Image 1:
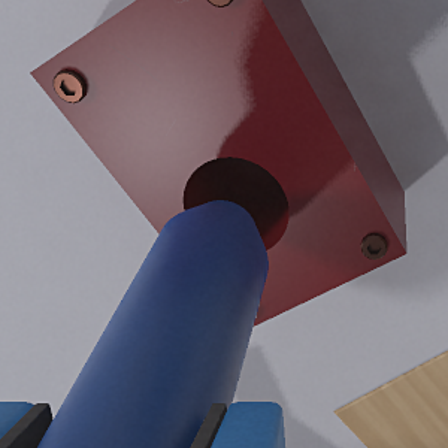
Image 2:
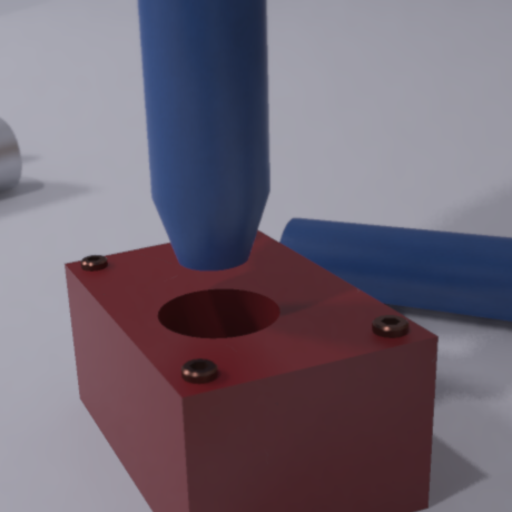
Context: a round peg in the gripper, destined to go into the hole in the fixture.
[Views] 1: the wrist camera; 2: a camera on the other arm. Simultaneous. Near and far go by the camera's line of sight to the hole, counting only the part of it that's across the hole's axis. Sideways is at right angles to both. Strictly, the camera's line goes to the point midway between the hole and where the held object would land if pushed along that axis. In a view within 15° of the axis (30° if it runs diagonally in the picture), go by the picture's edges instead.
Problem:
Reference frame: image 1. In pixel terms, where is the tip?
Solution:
(225, 230)
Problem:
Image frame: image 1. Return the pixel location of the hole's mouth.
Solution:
(236, 209)
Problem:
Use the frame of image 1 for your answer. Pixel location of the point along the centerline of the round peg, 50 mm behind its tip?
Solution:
(163, 379)
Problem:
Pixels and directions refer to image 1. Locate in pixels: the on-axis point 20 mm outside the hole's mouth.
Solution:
(219, 252)
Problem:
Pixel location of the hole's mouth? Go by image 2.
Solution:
(218, 312)
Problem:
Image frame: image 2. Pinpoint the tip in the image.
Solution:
(213, 258)
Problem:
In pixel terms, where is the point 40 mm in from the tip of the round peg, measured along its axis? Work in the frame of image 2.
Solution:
(203, 35)
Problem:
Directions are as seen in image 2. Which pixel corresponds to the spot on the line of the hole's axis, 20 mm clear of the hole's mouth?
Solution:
(213, 211)
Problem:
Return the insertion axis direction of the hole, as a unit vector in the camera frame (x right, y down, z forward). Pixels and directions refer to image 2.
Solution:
[0.11, 0.92, 0.39]
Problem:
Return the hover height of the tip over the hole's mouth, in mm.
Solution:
10.8 mm
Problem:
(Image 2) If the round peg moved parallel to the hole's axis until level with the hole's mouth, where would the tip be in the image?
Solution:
(215, 311)
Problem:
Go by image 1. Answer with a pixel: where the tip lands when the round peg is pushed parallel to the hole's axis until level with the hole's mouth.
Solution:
(234, 207)
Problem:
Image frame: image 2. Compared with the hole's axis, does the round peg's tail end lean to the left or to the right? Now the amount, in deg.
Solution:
0.0°
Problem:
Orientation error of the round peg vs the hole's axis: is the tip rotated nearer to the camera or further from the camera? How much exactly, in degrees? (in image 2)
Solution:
nearer, 0.1°
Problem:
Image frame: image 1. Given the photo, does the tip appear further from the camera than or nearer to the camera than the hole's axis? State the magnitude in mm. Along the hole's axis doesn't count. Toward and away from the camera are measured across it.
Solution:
0.0 mm
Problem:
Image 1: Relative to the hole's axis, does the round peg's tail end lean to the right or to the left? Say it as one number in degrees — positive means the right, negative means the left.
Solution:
-0.1
